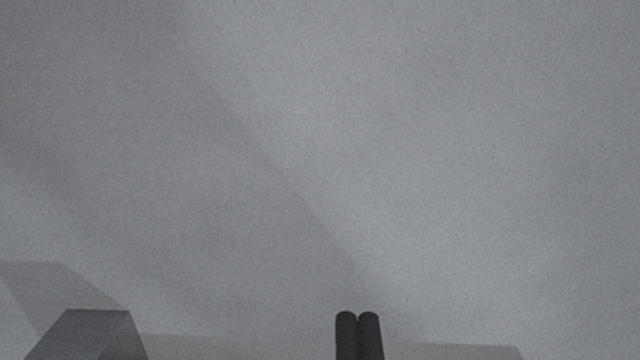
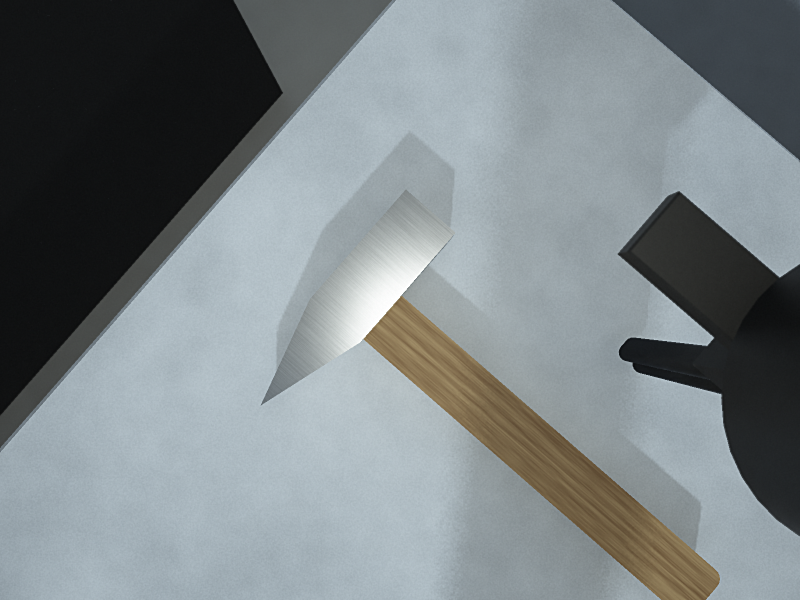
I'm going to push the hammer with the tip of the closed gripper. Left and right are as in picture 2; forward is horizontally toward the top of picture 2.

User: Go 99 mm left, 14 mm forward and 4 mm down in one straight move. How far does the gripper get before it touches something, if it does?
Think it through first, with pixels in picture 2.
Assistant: Path of the gripper's tip: (636, 355) to (390, 321)
Height above the table: 11 mm to 8 mm
After 71 mm, a finger hits the hammer at (446, 335).
Answer: About 71 mm
